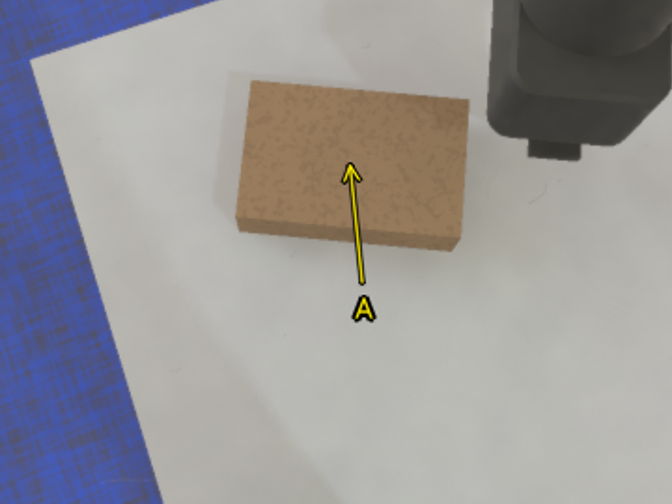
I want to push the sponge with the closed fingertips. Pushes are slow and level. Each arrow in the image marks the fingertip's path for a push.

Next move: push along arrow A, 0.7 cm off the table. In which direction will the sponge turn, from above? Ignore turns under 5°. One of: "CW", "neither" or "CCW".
neither
